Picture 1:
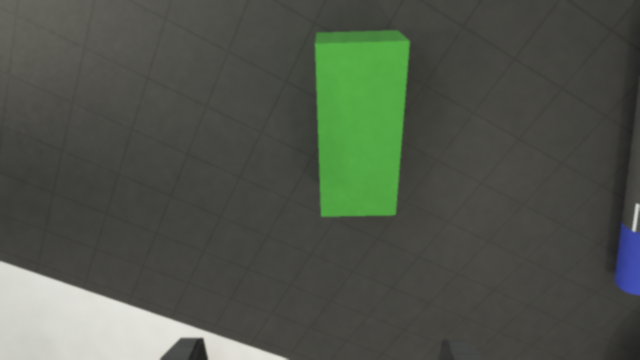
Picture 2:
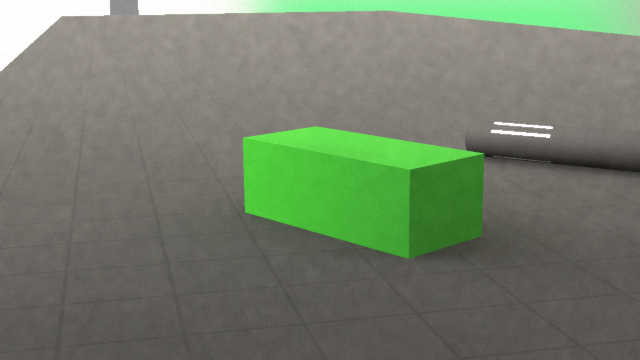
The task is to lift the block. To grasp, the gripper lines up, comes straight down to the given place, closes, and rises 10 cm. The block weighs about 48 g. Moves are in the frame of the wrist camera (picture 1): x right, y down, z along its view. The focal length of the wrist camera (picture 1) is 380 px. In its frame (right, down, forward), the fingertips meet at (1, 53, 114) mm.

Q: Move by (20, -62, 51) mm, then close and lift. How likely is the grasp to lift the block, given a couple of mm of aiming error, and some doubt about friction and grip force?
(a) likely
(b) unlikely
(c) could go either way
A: a

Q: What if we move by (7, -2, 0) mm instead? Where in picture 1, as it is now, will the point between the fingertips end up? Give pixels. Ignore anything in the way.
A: (344, 348)

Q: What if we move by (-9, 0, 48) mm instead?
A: (301, 304)

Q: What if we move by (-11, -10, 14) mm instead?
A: (289, 306)

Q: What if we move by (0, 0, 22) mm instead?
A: (322, 326)

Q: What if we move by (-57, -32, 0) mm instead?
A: (133, 247)

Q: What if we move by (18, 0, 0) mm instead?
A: (384, 356)
